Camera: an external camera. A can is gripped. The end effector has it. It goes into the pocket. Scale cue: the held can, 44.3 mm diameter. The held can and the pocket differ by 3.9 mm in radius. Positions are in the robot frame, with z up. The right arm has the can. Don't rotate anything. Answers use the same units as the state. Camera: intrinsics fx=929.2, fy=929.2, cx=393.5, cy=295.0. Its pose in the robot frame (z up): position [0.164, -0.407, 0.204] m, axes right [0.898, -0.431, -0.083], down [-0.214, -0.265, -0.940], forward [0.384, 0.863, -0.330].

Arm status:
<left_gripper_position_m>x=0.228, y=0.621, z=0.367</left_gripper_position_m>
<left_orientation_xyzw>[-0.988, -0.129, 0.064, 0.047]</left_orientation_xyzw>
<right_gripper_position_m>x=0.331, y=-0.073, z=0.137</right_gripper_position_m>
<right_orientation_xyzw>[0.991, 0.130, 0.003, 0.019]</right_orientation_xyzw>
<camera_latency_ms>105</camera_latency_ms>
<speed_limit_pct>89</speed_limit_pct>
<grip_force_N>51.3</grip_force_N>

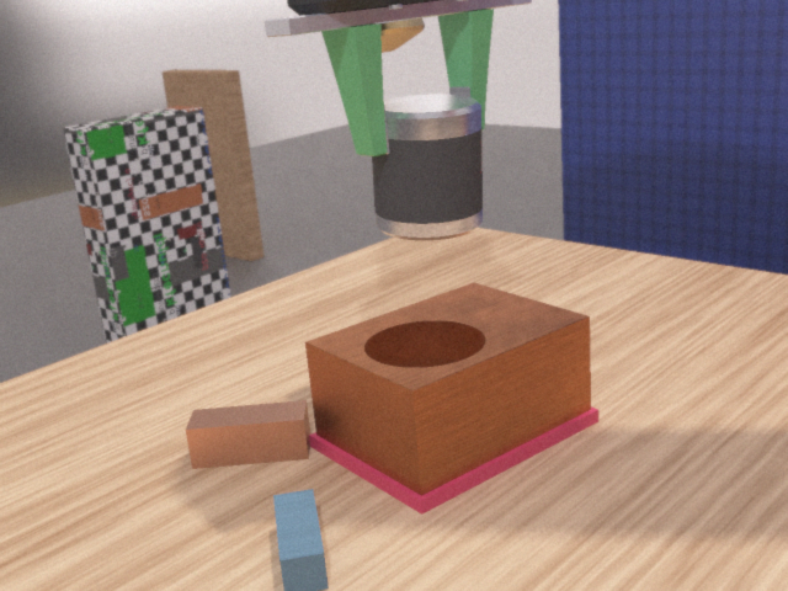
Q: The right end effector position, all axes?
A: x=0.331, y=-0.073, z=0.137
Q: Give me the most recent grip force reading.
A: 51.3 N
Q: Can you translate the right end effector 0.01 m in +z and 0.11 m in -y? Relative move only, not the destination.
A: x=0.000, y=-0.110, z=0.010
